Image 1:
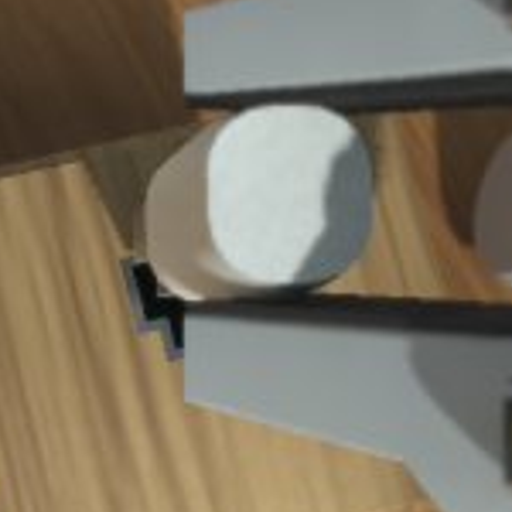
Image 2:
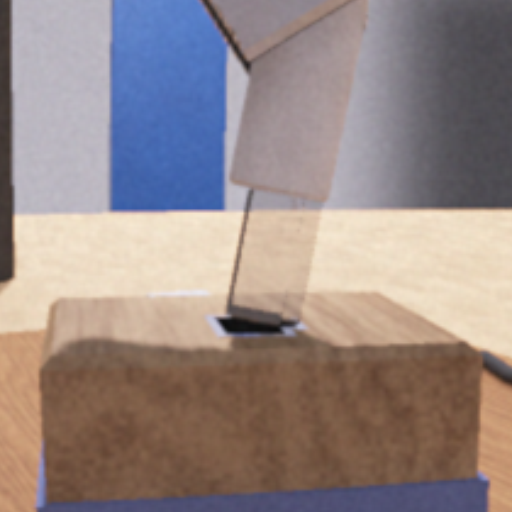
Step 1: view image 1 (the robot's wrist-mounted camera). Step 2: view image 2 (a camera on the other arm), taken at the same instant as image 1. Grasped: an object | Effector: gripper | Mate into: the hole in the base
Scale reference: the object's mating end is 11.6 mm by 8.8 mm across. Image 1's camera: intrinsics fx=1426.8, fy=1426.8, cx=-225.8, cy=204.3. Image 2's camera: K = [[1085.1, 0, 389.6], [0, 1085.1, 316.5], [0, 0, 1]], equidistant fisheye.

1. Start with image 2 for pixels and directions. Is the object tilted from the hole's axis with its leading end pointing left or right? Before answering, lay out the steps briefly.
Leading end at x=254, y=314
30 mm back along its center line: x=303, y=70
If it were straight, that would be at x=257, y=64
The difference has a component of 45.8 px right
At about 8.4 px/mm, that's 45.8 / 8.4 = 5.5 mm
Its back end leans asin(5.5 / 30) = 11° that way, so its leading end points left
So: Left
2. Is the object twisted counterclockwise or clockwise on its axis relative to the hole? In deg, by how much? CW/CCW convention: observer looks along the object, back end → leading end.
13° clockwise
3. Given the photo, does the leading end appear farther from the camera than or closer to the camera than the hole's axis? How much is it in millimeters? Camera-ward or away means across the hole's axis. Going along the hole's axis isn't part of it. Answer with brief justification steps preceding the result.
Image 2: leading end at x=254, y=314, hole at x=248, y=325
Image 1: leading end at x=188, y=237, hole at x=194, y=281
Let g be the gap along the axis, d the offset away from image 2's camera, and s the offset to the right in image 2
s ≈ 0.8 mm
In image 2 it looks 1.3 mm out along the axis: 0.98 g + 0.18 d = 1.3
In image 1 it looks -4.4 mm across the axis (down is positive): 0.99 d - 0.16 s = -4.4
Solving: g = 2.1 mm, d = -4.3 mm
So: 4.3 mm closer
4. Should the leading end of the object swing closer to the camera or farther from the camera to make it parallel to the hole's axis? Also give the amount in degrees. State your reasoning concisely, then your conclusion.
If it were straight, the object would be seen about 80° from end-on
It's seen about 82° from end-on
Its back end leans 82 - 80 = 2° farther from the camera, so its leading end points closer to the camera
So: 2° farther
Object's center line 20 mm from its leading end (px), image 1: x=225, y=221
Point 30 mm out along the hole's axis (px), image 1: x=322, y=251
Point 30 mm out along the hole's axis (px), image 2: x=250, y=83
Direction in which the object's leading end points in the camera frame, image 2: [-0.20, 0.97, 0.12]
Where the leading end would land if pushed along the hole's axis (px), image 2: x=254, y=331
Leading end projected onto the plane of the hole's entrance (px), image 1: x=181, y=239
